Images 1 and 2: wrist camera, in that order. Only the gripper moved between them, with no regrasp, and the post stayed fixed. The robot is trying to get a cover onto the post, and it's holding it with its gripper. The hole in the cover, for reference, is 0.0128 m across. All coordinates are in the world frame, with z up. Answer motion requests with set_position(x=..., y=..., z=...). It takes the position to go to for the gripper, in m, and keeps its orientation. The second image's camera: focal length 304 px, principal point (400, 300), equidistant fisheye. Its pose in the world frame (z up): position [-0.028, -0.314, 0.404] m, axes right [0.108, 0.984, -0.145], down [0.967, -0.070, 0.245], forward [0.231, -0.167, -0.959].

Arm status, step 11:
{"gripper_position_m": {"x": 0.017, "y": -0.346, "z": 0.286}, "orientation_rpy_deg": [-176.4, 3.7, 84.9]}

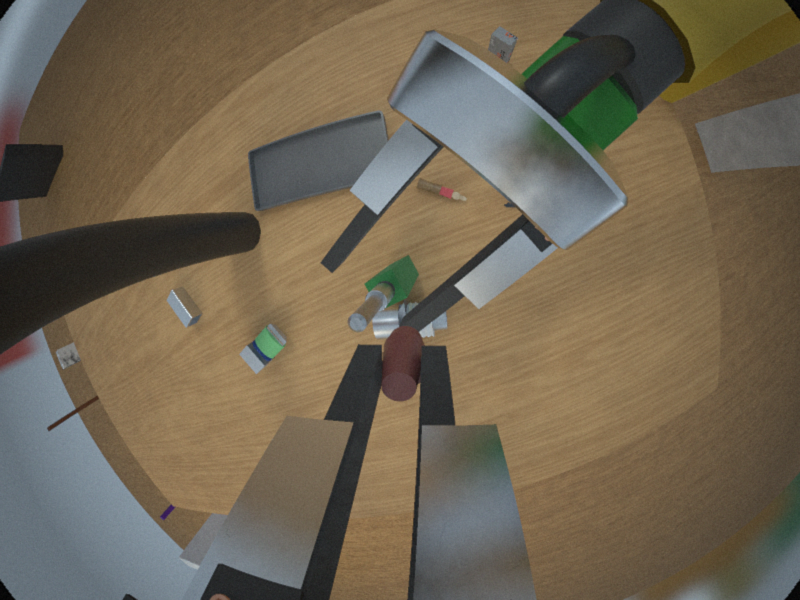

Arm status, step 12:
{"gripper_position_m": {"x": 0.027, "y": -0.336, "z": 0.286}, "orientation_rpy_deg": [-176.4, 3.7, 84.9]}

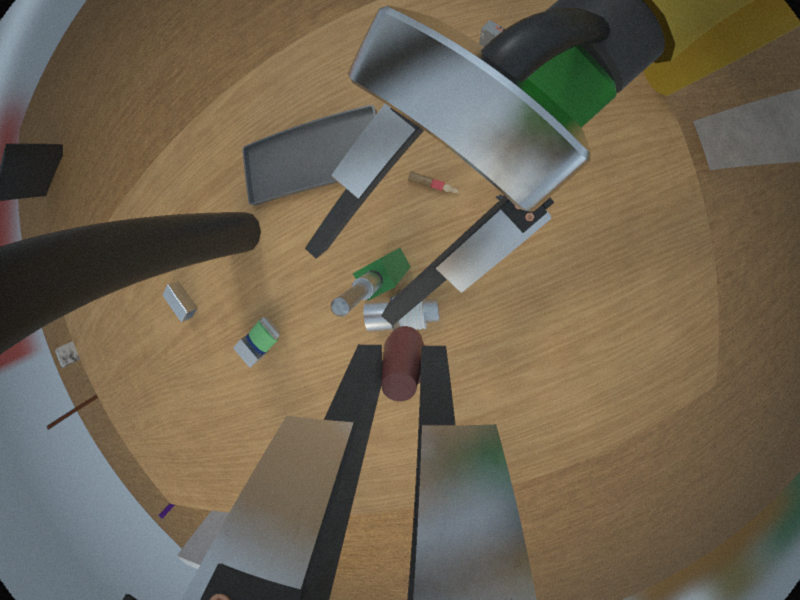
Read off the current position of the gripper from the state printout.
{"x": 0.027, "y": -0.336, "z": 0.286}

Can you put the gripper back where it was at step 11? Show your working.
Now at {"x": 0.027, "y": -0.336, "z": 0.286}
Move by {"x": -0.010, "y": -0.010, "z": 0.000}
x: 0.027 - 0.010 = 0.017
y: -0.336 - 0.010 = -0.346
z: 0.286 + 0.000 = 0.286
So: set_position(x=0.017, y=-0.346, z=0.286)
